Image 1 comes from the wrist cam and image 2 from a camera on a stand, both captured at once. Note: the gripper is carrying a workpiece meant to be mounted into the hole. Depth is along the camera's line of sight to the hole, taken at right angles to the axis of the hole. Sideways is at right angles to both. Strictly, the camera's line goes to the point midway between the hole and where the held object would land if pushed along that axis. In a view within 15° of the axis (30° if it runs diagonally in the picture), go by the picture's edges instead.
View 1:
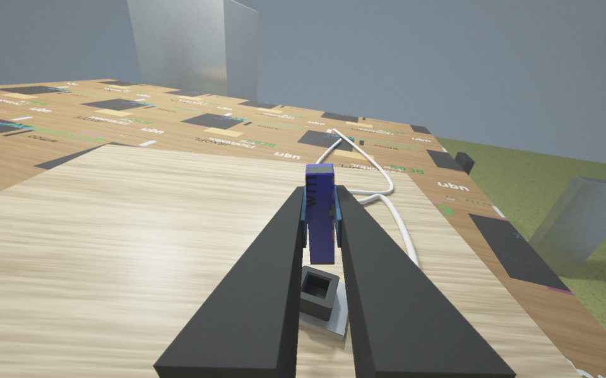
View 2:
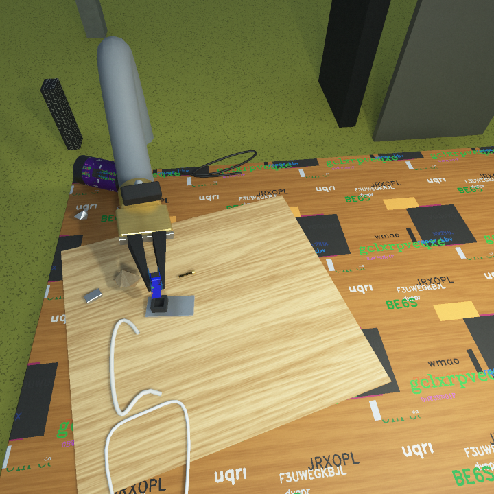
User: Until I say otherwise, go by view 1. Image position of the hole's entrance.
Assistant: (316,284)
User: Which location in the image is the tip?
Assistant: (322,257)
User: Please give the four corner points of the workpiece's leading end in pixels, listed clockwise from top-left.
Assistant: (311,250), (332,249), (333,264), (311,264)
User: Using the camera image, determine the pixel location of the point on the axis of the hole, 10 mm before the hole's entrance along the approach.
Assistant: (318,274)
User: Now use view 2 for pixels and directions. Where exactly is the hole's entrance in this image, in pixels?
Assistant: (158,302)
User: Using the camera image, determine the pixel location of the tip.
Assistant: (156,295)
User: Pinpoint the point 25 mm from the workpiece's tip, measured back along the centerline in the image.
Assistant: (155,287)
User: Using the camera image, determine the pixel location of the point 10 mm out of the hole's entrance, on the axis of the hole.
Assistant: (157,299)
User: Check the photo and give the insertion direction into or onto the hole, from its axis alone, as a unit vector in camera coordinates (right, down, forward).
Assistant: [-0.01, 0.61, 0.80]
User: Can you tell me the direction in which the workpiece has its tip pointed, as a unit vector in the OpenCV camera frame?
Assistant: [-0.17, 0.61, 0.77]
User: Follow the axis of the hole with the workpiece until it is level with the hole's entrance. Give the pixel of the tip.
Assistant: (158,302)
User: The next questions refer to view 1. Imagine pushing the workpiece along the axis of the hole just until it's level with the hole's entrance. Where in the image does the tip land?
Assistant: (317,284)
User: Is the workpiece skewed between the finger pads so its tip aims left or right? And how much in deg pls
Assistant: 0°
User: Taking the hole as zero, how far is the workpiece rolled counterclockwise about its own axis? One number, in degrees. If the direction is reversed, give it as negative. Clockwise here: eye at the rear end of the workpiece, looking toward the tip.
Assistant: +15
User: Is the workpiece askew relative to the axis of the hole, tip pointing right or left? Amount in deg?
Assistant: 9° right
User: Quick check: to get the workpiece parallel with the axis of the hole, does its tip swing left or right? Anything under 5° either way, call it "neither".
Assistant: Left
